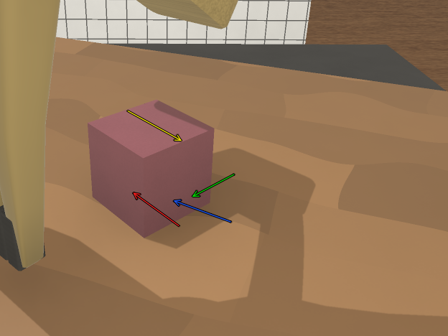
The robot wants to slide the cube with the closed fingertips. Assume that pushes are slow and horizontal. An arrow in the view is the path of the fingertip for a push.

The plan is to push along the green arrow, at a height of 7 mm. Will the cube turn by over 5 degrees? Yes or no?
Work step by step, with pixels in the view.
The push goes from (233, 174) to (192, 196).
In the view, it goes mostly left.
The center of mass is at (150, 164). Projected to the push's height, it's at (150, 187).
The push's line passes below the center of mass.
Pushing left, below the center of mass, turns it clockwise.
Answer: Yes
